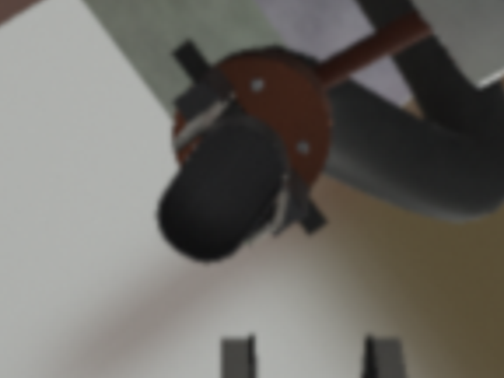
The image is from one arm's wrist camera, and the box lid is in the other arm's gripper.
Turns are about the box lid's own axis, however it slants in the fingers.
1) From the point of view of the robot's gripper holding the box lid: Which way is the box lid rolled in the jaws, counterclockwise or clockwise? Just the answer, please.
clockwise
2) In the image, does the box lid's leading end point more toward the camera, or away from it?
toward
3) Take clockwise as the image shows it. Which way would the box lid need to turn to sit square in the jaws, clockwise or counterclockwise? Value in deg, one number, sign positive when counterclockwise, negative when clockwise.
-17
